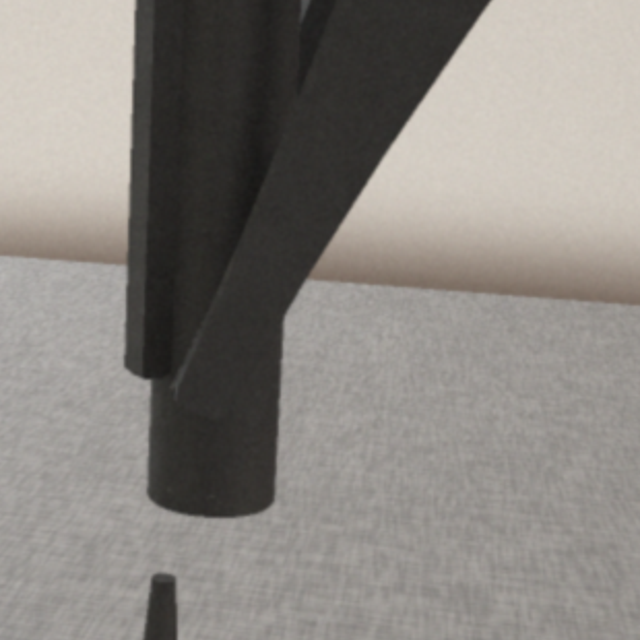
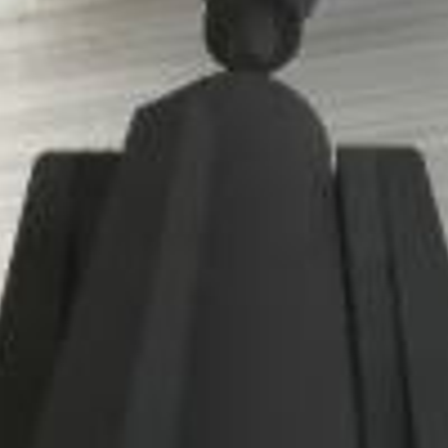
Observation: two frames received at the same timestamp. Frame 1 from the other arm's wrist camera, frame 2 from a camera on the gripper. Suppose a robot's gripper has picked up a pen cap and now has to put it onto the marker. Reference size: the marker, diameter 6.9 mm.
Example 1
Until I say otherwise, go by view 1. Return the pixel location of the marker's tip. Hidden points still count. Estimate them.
(163, 577)

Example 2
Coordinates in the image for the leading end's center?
(210, 499)

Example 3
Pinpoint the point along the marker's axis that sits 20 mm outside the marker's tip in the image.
(176, 341)

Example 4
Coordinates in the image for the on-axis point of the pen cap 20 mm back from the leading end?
(221, 254)

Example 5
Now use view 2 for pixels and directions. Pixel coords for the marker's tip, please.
(246, 67)

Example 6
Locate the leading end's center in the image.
(237, 161)

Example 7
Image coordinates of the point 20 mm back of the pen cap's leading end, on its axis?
(225, 297)

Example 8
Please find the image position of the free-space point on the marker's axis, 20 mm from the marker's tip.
(228, 178)

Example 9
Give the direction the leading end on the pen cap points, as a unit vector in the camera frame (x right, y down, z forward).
[0.01, -0.21, 0.98]

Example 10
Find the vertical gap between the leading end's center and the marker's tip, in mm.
7 mm

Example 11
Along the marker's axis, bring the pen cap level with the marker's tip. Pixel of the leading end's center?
(242, 123)

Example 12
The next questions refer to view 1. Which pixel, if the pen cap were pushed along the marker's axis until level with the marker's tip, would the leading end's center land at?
(205, 580)

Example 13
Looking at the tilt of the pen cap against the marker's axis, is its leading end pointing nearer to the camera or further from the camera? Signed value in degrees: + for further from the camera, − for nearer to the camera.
-1

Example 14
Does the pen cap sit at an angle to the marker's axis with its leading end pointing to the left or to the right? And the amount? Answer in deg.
right, 1°

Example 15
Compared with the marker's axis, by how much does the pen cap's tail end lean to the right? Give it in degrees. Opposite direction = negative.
-1

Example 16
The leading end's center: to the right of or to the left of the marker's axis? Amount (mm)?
right, 3 mm
